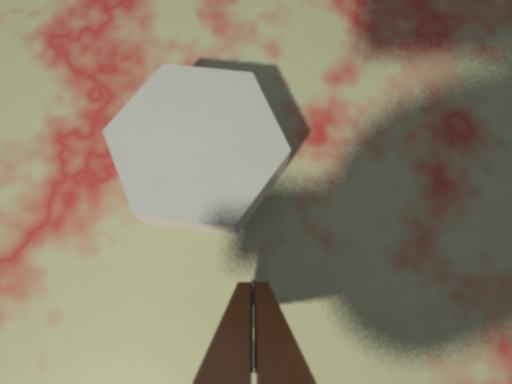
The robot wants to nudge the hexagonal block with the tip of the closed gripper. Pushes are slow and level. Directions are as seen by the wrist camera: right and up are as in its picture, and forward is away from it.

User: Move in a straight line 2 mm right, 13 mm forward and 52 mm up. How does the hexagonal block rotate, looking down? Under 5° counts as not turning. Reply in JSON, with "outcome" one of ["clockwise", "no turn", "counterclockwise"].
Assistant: {"outcome": "counterclockwise"}
